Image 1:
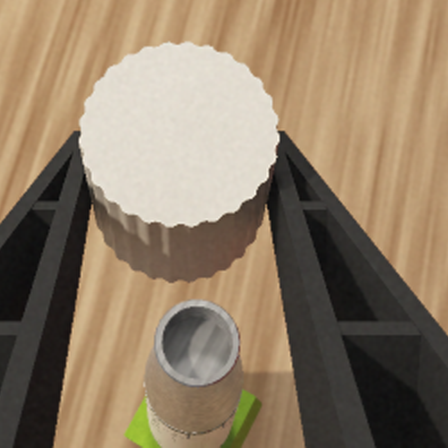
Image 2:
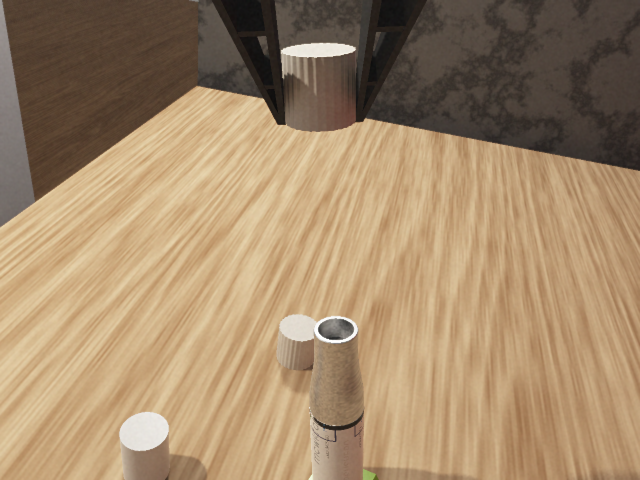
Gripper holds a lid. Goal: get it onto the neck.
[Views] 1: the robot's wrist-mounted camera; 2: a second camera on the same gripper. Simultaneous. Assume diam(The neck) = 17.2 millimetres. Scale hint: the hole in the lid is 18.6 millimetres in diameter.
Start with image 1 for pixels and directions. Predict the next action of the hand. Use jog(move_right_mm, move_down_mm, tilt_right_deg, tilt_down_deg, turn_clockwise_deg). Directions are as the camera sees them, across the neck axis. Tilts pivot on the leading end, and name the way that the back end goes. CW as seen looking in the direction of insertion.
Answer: jog(4.1, 0.0, 0, 0, 0)

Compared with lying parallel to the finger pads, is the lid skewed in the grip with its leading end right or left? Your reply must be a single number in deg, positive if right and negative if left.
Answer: 0
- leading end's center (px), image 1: (179, 197)
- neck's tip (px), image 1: (197, 341)
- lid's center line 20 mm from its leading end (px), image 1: (179, 136)
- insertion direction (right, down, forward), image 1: [-0.01, 0.50, 0.87]
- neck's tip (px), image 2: (335, 329)
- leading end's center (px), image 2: (320, 120)
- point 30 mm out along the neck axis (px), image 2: (335, 261)
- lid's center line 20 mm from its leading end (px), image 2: (318, 55)
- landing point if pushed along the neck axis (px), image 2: (325, 329)
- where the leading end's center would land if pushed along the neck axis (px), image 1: (176, 341)

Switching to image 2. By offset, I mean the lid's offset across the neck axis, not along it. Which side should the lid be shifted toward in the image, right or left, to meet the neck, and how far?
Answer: Right, 4.1 mm

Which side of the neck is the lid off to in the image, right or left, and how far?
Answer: Left, 4.1 mm
